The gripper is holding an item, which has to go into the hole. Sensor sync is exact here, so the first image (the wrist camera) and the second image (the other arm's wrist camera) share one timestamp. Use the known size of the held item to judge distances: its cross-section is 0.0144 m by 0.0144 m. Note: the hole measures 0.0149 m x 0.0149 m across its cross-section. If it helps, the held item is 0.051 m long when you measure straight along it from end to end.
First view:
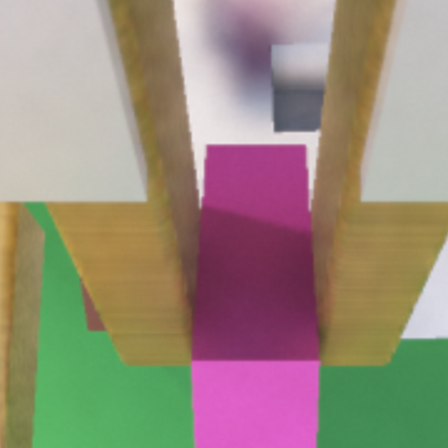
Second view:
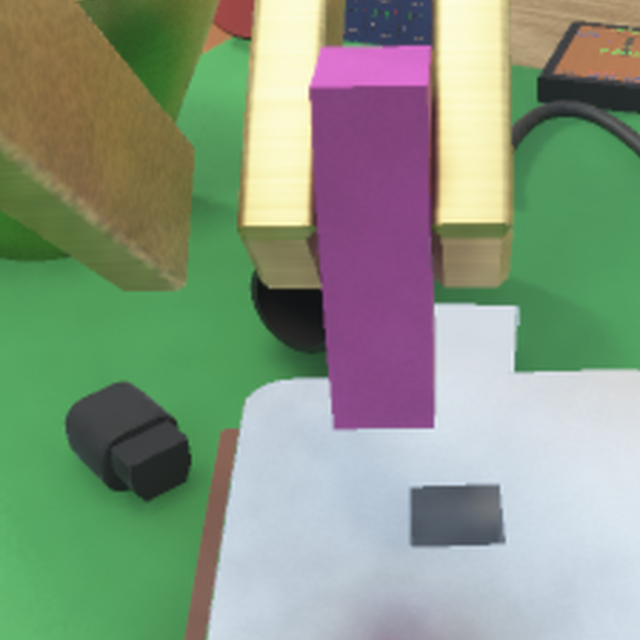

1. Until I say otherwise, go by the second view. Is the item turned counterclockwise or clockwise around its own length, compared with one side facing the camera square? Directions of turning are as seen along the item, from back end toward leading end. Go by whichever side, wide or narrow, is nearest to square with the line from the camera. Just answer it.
clockwise

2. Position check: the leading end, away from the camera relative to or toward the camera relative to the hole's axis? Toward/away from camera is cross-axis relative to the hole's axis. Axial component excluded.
toward

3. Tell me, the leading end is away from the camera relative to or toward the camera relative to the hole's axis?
toward

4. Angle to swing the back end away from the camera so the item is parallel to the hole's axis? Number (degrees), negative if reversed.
0

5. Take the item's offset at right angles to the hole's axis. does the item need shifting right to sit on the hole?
yes

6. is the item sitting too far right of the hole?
no
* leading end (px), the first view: (256, 189)
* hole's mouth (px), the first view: (318, 88)
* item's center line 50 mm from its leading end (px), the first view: (255, 403)
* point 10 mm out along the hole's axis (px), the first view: (321, 116)
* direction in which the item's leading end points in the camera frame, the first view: [0.00, -0.65, 0.76]
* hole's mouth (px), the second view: (456, 514)
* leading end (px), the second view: (386, 399)
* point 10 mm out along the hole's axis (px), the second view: (455, 466)
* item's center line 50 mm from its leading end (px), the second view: (372, 76)
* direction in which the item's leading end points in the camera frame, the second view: [-0.02, 0.83, 0.56]
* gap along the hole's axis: 25.7 mm
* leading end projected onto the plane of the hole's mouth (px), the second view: (394, 530)
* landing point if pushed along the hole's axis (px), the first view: (256, 109)

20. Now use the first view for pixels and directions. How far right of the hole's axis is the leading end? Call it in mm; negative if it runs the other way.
-10.1
